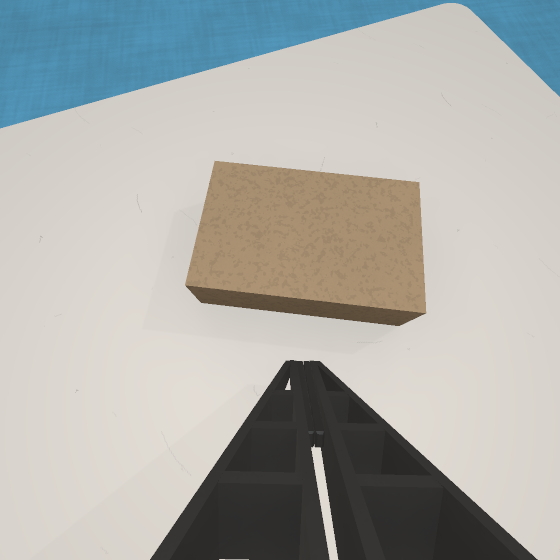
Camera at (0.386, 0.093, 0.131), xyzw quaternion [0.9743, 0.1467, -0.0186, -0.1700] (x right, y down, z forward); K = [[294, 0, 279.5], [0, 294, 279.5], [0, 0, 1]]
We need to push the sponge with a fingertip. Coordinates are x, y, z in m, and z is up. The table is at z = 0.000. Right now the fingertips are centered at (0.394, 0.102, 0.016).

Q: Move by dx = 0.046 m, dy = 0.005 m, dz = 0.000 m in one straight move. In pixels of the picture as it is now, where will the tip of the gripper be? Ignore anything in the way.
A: (427, 390)

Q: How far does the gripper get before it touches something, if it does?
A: All the way
